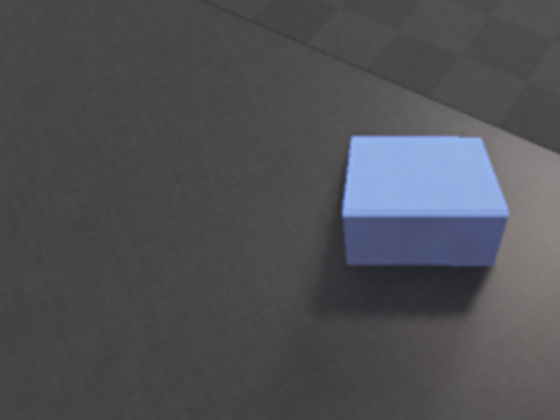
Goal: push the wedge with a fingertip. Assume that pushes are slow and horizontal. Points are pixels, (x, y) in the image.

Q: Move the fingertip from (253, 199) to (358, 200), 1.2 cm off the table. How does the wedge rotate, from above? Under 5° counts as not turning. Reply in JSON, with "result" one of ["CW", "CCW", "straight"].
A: {"result": "straight"}
